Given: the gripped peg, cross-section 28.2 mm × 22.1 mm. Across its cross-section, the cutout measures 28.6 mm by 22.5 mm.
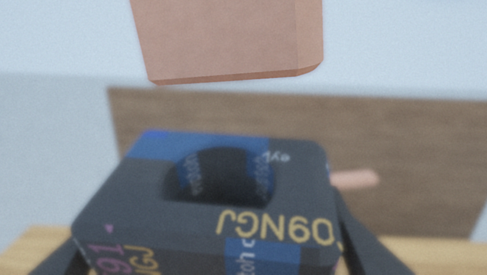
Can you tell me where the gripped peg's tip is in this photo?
x=237, y=75
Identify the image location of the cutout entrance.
x=219, y=177
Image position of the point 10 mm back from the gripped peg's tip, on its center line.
x=228, y=9
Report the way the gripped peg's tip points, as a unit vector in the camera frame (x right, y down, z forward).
[0.11, 0.94, 0.33]
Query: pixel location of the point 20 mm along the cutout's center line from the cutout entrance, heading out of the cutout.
x=212, y=106
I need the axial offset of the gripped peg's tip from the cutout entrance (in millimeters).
29.9
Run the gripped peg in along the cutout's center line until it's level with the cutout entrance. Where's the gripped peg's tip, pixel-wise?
x=241, y=199
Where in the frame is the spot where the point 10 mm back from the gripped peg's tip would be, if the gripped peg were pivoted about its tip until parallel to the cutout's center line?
x=234, y=10
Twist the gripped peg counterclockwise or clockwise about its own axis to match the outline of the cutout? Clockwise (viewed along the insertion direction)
Counterclockwise
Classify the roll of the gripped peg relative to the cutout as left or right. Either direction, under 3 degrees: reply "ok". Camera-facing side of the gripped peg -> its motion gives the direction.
Left
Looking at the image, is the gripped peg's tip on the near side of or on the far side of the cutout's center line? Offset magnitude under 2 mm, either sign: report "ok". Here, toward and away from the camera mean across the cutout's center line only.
Near side
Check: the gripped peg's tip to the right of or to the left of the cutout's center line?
Right
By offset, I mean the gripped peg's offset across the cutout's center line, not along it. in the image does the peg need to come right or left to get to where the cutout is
left
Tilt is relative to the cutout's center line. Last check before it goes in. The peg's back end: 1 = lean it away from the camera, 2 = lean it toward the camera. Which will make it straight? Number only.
2
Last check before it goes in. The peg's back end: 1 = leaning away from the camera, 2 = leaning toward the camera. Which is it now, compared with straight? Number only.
1
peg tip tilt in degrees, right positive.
4
